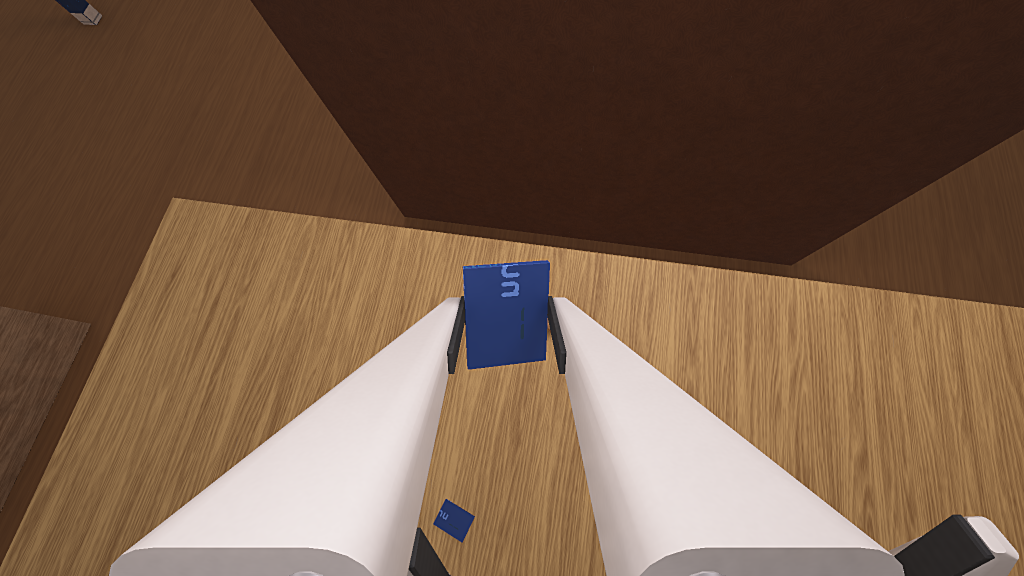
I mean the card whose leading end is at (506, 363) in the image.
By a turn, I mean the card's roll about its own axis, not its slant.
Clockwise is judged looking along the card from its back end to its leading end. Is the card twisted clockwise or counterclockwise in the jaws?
counterclockwise
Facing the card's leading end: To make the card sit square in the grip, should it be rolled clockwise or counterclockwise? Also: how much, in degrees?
12° counterclockwise
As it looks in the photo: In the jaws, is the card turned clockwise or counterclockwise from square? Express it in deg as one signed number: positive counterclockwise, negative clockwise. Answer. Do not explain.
12
